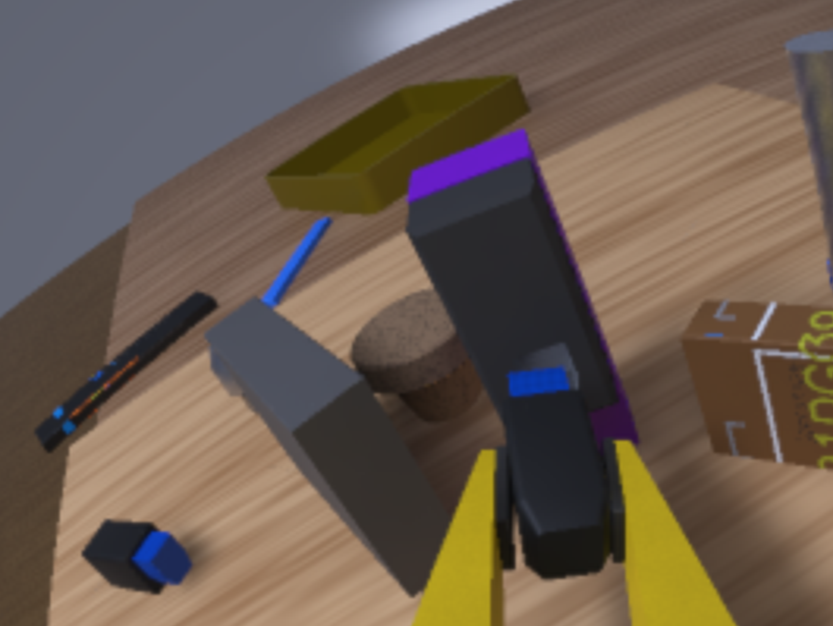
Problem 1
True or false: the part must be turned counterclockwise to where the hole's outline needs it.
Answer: True

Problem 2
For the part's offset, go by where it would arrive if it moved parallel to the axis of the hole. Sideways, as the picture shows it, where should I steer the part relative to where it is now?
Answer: Further right

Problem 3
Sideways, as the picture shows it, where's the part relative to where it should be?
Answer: Too far left

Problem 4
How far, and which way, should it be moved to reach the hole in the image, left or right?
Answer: 3.0 mm right

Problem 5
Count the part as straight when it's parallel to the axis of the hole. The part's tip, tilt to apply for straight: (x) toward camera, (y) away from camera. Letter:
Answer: y

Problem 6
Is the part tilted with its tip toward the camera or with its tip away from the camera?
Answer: It's tilted 3° with its tip toward the camera.

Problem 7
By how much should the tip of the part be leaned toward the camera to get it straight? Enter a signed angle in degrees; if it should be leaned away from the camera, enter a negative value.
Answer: -3°

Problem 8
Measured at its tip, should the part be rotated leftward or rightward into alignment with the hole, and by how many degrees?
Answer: Rightward, 2°

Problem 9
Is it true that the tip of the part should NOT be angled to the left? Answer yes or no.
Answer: yes

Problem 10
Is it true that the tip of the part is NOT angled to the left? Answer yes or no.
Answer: no
